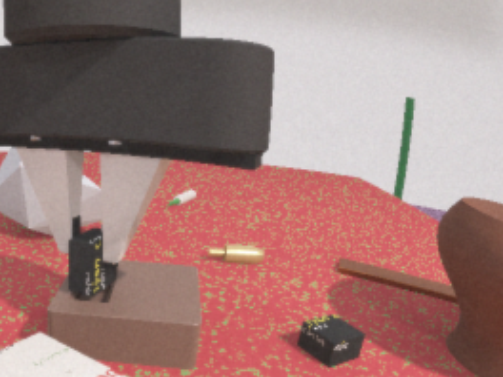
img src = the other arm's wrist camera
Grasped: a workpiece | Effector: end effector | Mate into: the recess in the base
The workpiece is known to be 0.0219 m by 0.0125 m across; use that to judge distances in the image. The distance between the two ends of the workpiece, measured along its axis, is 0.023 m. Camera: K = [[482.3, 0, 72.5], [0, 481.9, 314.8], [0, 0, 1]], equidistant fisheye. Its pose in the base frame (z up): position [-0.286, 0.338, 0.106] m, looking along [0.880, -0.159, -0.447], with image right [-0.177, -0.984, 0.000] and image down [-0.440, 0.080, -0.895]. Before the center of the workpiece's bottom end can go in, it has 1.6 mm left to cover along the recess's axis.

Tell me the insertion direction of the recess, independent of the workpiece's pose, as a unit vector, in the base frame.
[0.00, 0.00, -1.00]

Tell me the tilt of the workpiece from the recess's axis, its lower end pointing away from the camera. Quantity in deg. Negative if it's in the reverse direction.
0

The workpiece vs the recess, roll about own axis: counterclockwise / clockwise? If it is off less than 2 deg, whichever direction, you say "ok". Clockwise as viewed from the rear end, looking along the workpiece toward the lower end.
Clockwise

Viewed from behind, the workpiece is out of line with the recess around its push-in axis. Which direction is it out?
Clockwise

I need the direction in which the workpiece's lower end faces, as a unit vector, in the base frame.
[0.00, 0.00, -1.00]

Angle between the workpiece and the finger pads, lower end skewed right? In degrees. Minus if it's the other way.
0

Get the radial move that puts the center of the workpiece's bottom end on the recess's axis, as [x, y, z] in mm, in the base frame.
[0.0, 0.0, 0.0]

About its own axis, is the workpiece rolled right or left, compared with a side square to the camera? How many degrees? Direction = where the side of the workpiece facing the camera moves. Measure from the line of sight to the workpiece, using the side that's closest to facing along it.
28 deg left

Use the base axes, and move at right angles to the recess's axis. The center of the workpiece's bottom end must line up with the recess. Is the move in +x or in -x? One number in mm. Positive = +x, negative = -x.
0.0
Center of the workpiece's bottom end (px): [93, 285]
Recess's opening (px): [93, 288]
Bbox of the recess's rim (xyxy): [73, 277, 111, 300]
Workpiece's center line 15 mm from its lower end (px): [94, 253]
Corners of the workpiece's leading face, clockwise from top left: [70, 290], [93, 275], [115, 280], [93, 296]
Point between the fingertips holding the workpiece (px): [90, 256]
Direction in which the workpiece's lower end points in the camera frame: [0.00, 0.89, 0.45]
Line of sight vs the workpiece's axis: 67 deg
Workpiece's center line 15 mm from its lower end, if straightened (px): [94, 253]
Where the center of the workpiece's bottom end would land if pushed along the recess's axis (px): [93, 288]
